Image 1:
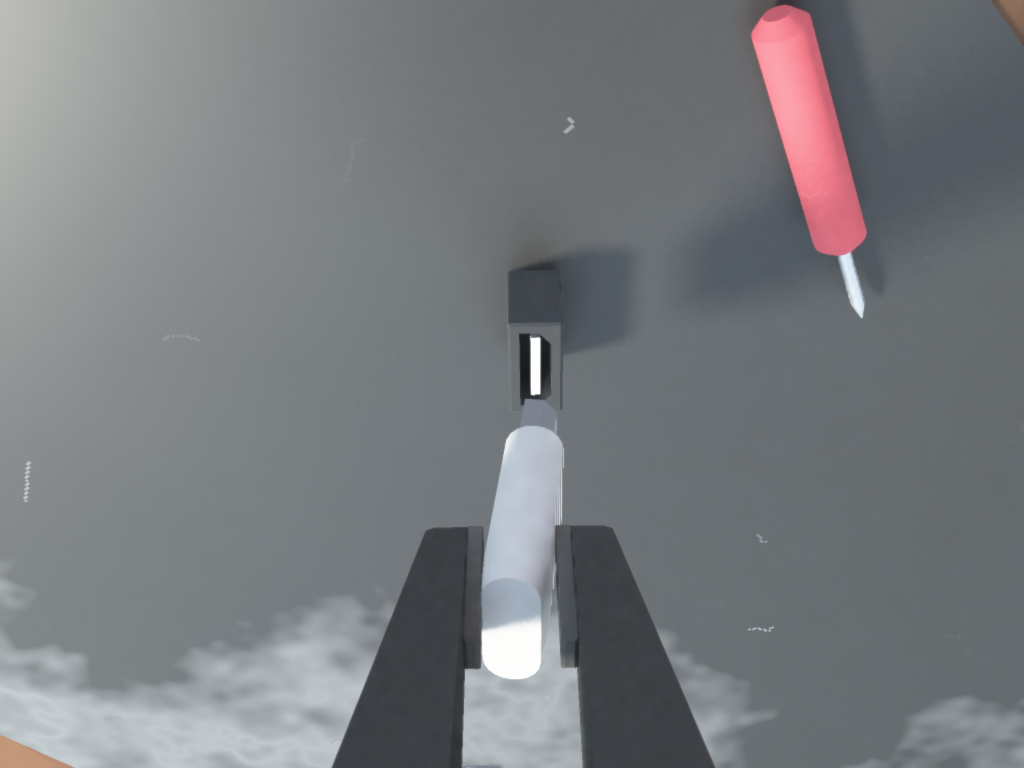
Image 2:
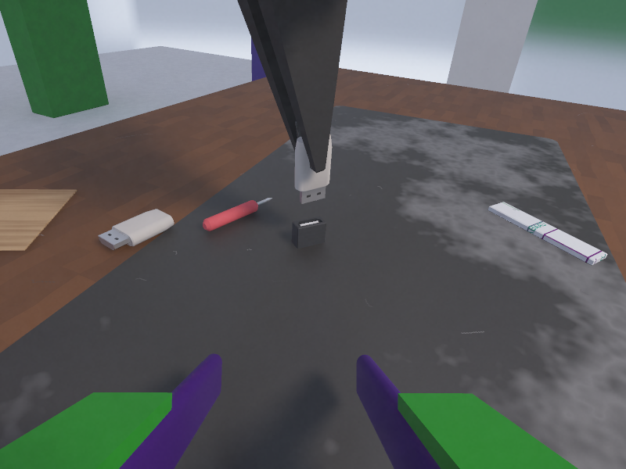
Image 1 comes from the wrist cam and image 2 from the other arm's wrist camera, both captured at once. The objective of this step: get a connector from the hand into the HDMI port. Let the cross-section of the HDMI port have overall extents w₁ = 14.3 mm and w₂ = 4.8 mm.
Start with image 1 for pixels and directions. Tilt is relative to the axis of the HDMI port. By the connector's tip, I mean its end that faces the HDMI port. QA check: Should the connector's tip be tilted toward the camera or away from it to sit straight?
The tip should be tilted 5° toward the camera.
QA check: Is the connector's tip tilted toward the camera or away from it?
The tip is tilted 5° away from the camera.
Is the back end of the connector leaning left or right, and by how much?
Left, 7°
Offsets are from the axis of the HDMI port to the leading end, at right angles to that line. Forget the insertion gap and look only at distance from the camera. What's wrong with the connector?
Too far from the camera.
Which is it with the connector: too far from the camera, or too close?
Too far from the camera, 1 mm.
